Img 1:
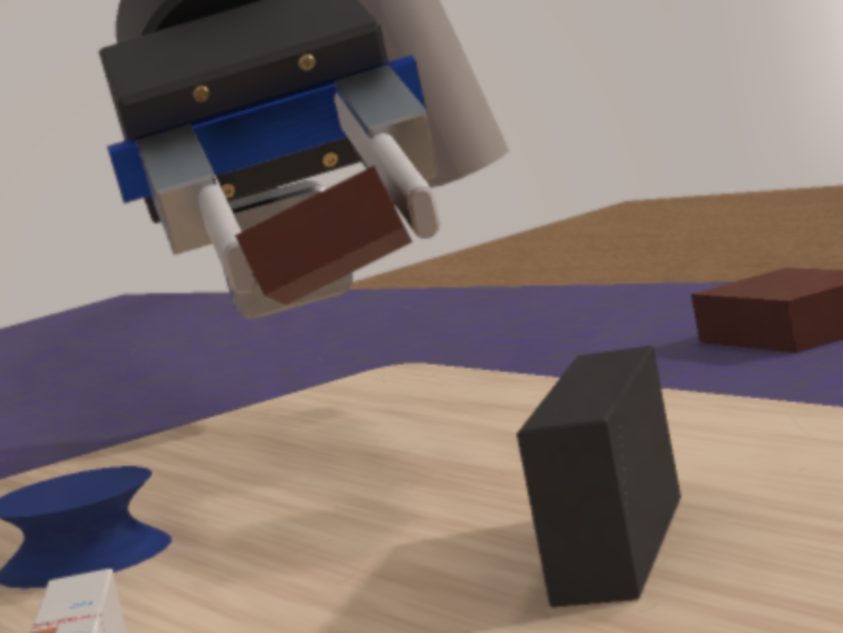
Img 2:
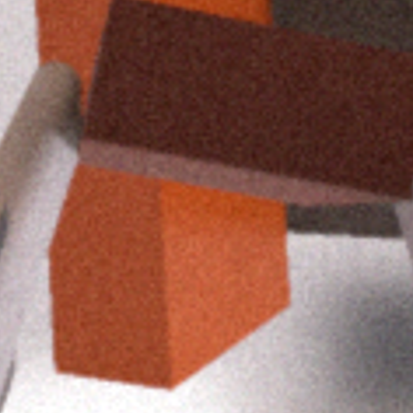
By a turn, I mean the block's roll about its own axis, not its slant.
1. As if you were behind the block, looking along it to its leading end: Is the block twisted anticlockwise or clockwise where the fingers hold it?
clockwise
